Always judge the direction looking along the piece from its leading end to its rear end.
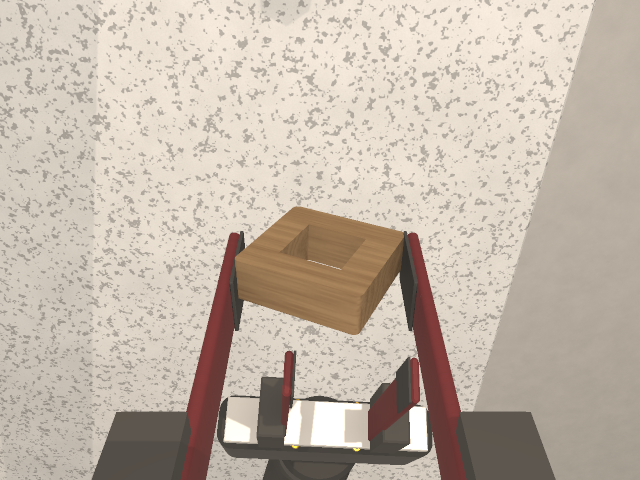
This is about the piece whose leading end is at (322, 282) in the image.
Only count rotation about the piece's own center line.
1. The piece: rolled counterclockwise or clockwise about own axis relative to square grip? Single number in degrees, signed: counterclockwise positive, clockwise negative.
25
